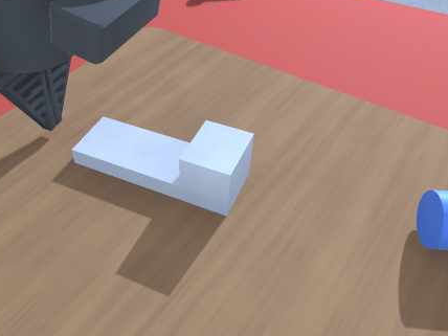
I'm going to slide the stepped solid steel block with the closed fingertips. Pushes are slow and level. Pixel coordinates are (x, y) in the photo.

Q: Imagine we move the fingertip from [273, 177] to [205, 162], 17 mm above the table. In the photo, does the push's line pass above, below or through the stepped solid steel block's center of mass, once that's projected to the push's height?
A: Through it

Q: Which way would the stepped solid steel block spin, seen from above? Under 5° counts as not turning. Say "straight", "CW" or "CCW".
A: straight
